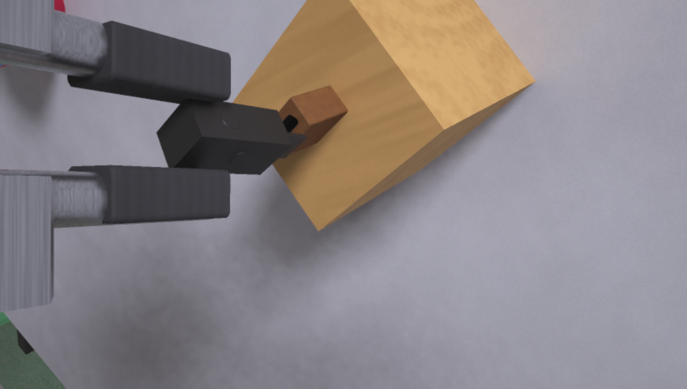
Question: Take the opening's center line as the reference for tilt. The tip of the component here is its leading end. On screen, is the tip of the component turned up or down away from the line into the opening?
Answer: down
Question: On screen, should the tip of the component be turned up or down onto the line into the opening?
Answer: up
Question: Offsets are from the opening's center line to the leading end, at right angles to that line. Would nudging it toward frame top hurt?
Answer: No
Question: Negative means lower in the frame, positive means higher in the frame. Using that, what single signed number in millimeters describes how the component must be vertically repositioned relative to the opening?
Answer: +4.8 mm
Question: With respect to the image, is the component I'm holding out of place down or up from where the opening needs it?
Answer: down
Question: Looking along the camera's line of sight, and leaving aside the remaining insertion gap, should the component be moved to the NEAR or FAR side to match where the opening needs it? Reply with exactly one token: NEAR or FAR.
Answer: FAR
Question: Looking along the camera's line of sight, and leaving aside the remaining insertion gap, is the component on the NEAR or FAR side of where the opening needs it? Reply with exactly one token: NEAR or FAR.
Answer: NEAR
